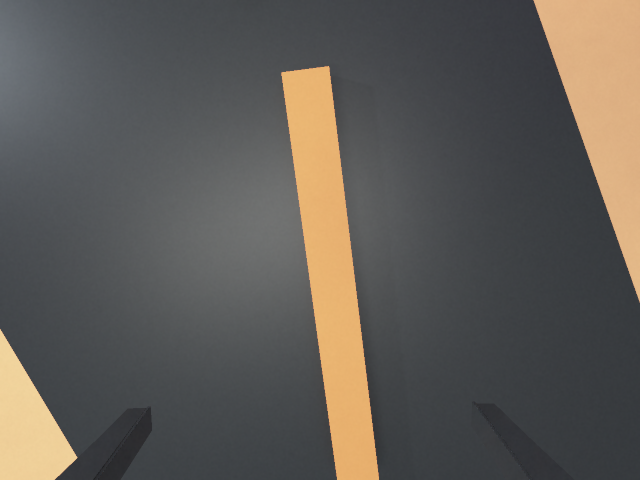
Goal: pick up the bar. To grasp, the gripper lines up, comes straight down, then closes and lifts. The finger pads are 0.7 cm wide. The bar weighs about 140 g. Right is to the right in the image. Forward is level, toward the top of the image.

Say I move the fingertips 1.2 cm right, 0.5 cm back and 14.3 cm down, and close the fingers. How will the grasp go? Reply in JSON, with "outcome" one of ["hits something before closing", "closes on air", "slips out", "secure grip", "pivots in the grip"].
{"outcome": "closes on air"}
